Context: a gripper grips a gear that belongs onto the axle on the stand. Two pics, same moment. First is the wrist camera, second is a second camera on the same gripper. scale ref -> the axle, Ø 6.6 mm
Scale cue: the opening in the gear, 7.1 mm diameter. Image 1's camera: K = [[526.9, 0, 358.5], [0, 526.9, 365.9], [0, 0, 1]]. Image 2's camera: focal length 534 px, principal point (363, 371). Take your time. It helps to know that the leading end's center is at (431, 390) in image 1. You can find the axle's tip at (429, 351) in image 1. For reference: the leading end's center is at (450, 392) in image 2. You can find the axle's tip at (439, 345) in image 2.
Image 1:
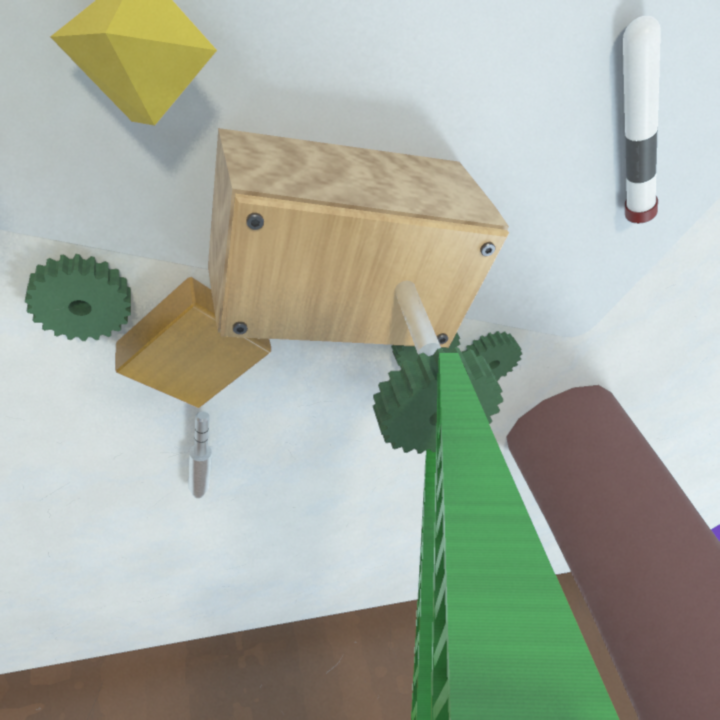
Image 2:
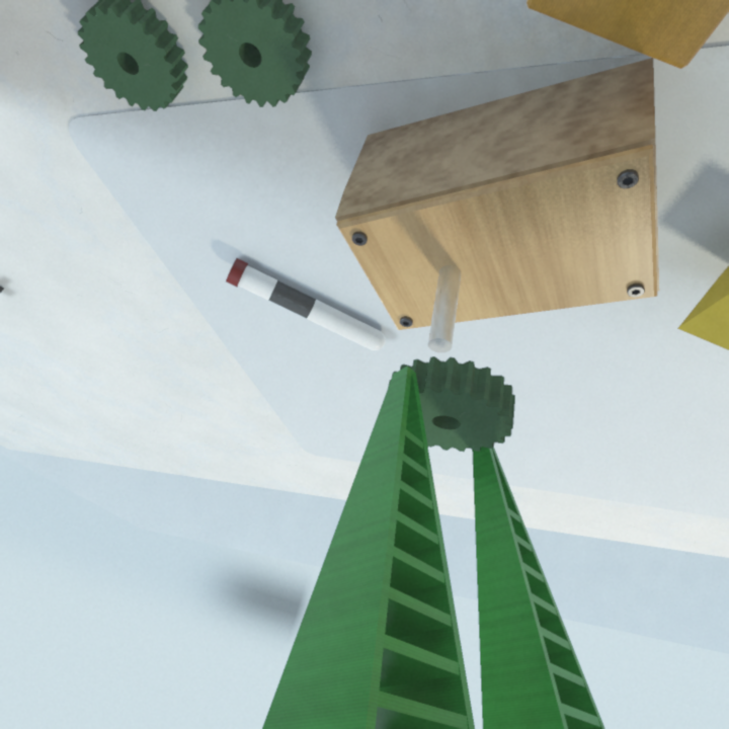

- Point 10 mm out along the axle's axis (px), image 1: (440, 377)
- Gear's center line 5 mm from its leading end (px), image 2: (448, 409)
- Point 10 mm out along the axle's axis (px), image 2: (435, 375)
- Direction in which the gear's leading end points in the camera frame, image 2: [0.21, -0.83, 0.52]
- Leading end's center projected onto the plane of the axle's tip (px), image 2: (456, 345)
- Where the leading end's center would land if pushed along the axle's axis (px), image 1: (415, 349)
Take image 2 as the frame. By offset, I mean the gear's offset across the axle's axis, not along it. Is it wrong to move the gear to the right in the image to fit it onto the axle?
Yes
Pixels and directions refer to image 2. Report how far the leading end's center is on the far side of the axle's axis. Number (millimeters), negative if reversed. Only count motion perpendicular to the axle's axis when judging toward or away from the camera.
-1.1
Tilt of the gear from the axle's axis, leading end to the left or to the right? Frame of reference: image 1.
Left
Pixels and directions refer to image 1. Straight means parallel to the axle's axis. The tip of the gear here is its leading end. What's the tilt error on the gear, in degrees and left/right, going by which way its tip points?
2° left
